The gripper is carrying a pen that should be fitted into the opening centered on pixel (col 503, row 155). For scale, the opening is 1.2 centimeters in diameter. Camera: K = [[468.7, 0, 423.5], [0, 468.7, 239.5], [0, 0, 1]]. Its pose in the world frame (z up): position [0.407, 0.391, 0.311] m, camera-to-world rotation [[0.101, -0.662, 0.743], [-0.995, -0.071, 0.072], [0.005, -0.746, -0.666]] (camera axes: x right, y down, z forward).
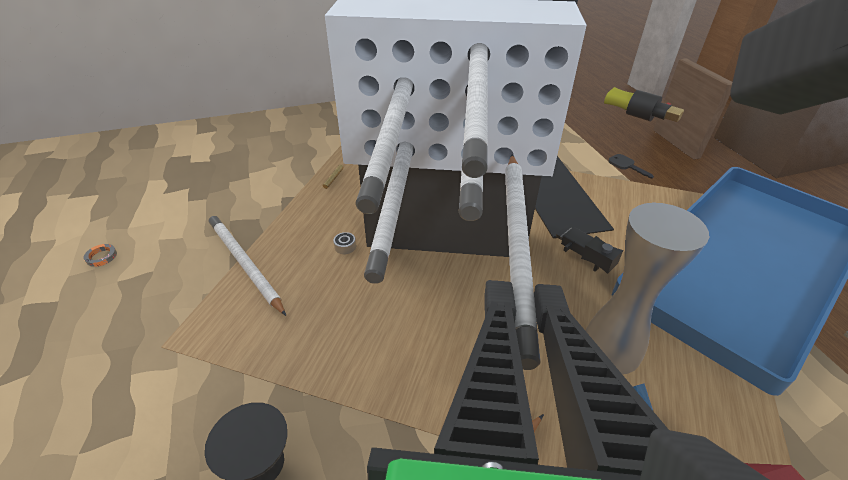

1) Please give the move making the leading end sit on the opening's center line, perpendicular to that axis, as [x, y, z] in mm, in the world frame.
[0.0, 3.8, -7.6]
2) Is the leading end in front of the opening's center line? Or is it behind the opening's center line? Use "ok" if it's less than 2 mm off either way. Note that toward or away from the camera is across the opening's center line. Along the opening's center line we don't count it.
In front
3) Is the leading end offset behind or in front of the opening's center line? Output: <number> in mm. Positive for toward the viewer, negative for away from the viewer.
6.8
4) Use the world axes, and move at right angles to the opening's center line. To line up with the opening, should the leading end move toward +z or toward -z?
-z
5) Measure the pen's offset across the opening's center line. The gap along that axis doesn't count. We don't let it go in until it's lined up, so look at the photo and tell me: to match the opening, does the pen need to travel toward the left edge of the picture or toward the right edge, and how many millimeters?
Toward the left edge, 5.0 mm
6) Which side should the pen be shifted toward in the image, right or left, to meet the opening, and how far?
Left, 5.0 mm
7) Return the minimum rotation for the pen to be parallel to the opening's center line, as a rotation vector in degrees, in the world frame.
[0, 0, 0]
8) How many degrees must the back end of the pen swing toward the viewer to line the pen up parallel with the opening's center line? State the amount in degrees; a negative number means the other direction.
0
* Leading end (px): (512, 154)
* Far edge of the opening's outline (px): (504, 164)
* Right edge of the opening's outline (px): (513, 155)
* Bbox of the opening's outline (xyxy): [493, 147, 513, 164]
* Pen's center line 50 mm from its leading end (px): (516, 206)
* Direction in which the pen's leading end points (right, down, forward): [0.10, -0.66, 0.74]
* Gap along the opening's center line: 10.4 mm
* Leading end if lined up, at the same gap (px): (504, 165)
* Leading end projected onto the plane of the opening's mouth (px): (511, 145)
